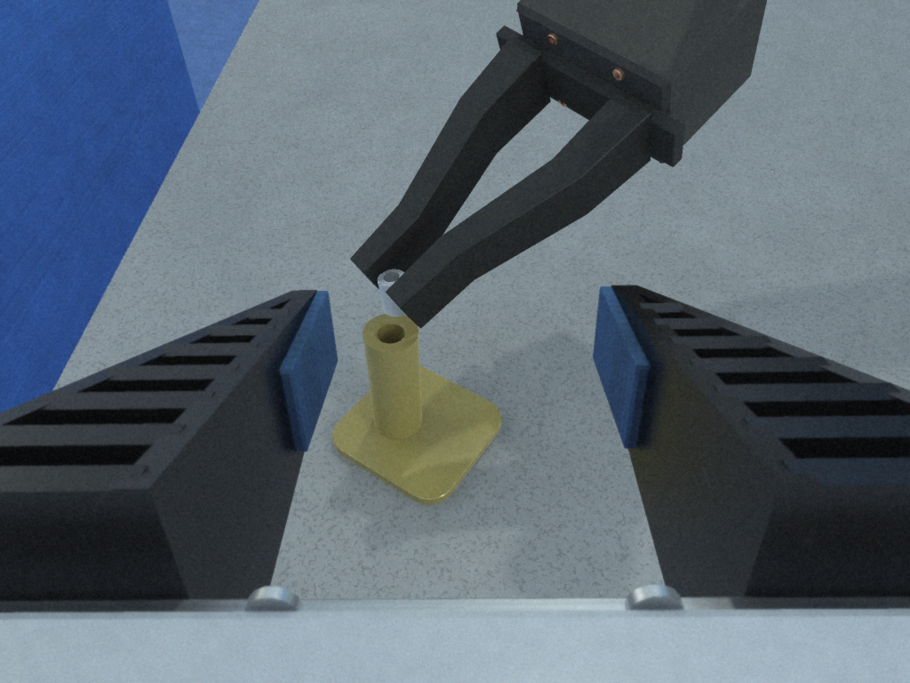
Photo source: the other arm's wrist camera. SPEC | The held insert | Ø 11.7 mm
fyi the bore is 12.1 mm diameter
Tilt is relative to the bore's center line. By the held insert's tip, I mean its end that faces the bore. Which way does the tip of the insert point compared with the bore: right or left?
Right
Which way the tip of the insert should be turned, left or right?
It should be turned to the left.
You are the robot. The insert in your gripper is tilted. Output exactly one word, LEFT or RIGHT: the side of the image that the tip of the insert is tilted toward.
RIGHT
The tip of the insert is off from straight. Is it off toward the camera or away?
toward
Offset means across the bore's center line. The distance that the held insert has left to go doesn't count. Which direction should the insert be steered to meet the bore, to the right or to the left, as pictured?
It should be steered to the left.
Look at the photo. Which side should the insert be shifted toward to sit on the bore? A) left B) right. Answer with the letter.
A
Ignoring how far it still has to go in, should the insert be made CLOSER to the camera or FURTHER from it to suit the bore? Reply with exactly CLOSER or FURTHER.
CLOSER
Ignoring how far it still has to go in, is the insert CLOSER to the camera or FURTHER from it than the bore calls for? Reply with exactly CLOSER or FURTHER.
FURTHER
